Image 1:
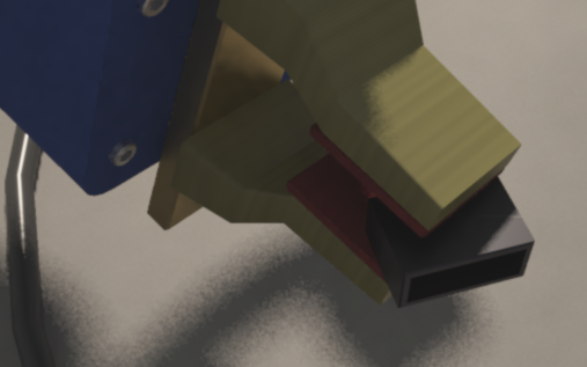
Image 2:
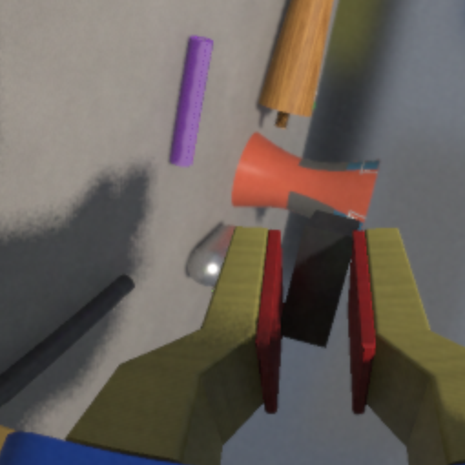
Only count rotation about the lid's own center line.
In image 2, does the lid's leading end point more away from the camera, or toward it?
Away

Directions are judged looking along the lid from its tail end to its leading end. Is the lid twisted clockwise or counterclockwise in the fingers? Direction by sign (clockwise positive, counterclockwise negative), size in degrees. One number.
13
